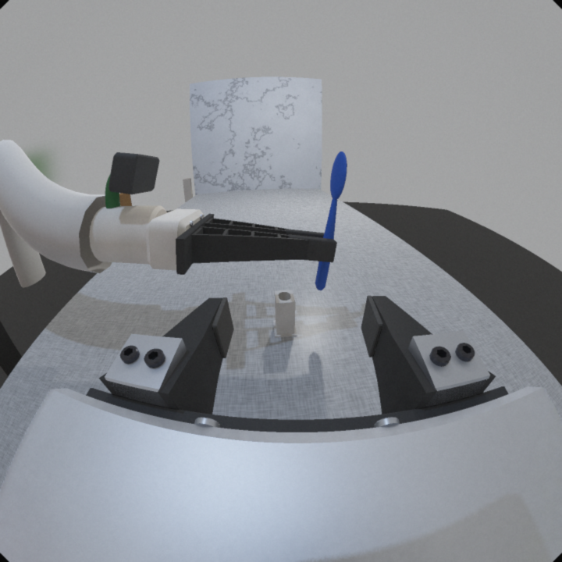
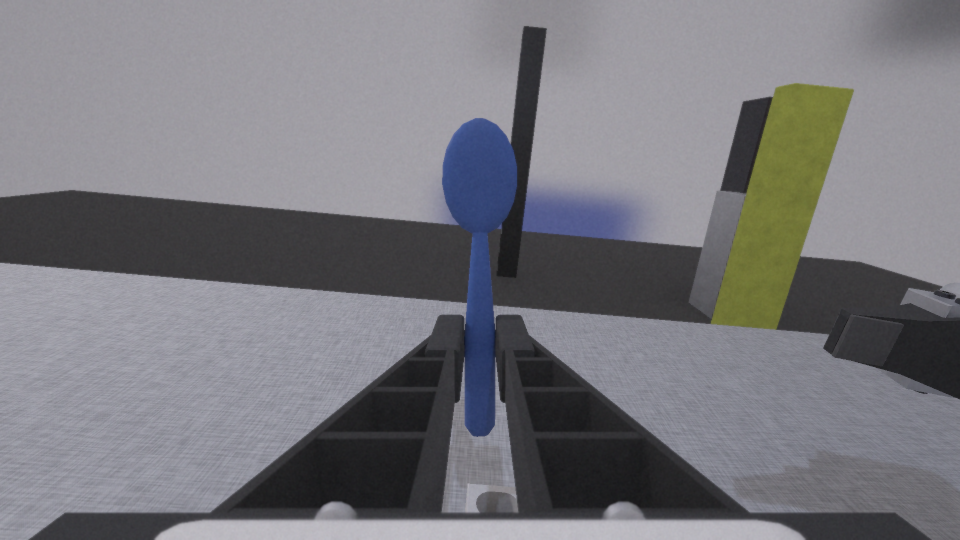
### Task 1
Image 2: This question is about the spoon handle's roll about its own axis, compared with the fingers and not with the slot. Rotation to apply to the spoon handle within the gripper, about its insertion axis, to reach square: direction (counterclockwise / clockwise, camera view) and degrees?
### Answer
clockwise, 6°

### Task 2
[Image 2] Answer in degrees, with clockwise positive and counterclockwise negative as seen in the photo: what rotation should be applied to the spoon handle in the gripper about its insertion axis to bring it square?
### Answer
+6°

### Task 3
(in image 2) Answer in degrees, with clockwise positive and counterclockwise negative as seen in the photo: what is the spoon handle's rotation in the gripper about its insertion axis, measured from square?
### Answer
-6°

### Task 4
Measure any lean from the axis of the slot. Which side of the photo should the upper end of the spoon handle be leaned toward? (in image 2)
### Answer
The right.

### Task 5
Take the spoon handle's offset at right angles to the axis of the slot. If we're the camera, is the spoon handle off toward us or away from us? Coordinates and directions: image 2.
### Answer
away from us

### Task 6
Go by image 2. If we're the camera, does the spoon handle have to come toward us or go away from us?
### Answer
toward us

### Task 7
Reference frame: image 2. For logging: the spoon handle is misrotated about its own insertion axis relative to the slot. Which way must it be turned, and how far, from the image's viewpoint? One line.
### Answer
clockwise 6 degrees

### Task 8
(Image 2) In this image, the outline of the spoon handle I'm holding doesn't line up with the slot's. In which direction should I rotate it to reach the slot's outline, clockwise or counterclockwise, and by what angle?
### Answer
Clockwise, 6°.

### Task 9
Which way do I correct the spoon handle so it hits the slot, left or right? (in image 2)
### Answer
right

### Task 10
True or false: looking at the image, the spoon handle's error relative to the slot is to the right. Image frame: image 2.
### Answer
False

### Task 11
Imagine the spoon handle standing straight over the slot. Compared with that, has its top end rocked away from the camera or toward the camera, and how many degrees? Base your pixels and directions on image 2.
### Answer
Away from the camera, 7 degrees.

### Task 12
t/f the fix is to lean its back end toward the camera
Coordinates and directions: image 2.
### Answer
true

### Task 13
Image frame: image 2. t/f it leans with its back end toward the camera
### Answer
false
